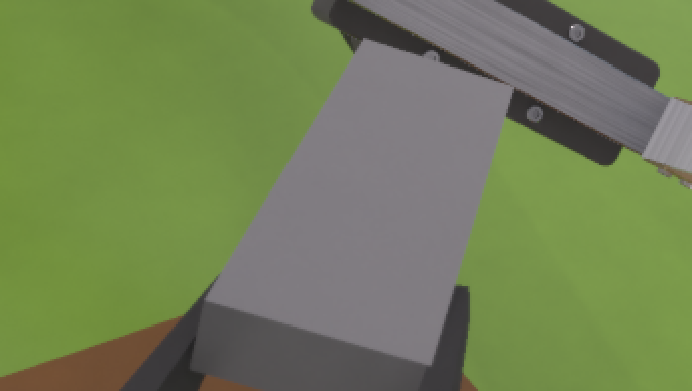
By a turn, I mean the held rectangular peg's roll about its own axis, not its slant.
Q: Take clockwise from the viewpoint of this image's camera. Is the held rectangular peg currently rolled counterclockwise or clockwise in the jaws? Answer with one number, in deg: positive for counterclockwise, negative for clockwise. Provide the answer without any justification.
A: -16
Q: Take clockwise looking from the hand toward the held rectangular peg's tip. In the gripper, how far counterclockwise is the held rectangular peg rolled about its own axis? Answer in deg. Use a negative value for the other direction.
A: -16
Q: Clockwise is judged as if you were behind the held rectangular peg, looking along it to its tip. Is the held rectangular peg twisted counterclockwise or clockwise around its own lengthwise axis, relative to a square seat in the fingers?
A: Clockwise
